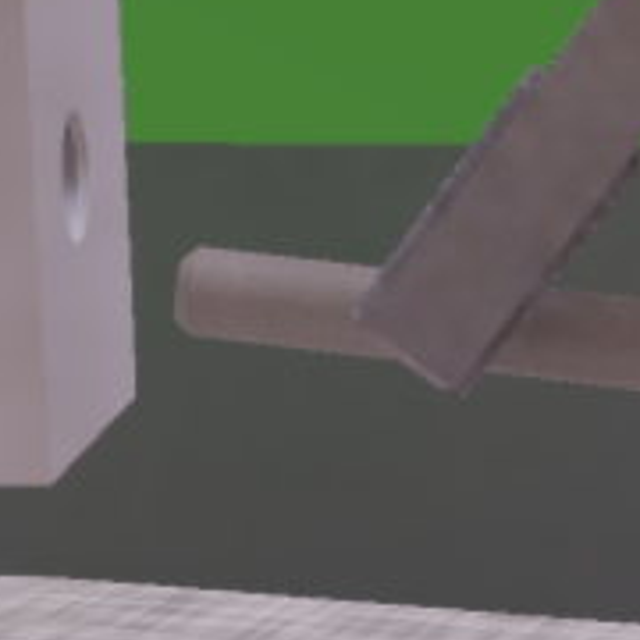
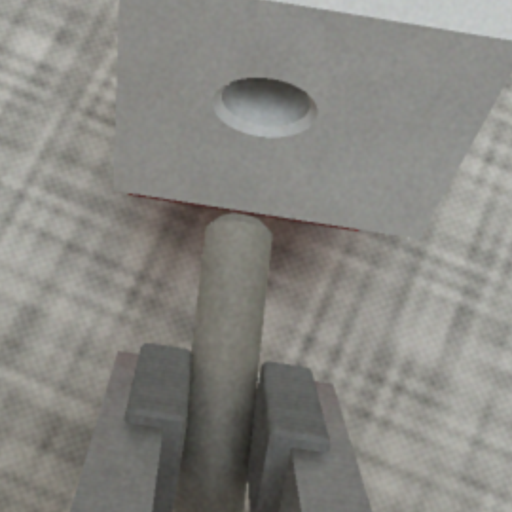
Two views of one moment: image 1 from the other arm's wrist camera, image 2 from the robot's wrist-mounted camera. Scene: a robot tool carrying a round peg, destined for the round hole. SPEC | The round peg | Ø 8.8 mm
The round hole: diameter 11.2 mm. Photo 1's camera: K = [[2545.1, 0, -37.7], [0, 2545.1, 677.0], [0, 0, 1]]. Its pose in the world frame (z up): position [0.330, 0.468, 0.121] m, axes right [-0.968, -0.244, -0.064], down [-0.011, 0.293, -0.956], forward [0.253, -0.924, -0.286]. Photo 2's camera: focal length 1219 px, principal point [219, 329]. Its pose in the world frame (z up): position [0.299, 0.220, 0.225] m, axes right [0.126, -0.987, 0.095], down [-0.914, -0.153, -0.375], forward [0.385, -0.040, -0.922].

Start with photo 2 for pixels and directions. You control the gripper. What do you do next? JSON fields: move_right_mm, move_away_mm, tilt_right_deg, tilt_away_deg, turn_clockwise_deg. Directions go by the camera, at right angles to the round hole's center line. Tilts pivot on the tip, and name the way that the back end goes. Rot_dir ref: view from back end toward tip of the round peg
{"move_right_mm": 1.2, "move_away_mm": -11.5, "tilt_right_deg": -1, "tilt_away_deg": -9, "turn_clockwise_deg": 0}
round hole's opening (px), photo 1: [75, 176]
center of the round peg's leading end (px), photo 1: [179, 289]
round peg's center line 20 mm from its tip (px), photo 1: [377, 312]
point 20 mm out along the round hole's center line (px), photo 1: [274, 168]
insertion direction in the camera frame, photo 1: [-0.97, -0.01, 0.25]
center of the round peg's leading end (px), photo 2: [240, 221]
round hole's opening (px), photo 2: [264, 108]
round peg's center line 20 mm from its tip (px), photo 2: [223, 370]
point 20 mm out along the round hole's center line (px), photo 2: [246, 250]
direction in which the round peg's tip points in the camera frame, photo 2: [0.11, -0.97, 0.24]
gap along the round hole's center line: 10.1 mm
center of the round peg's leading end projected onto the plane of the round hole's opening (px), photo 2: [249, 154]
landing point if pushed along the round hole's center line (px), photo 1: [80, 291]
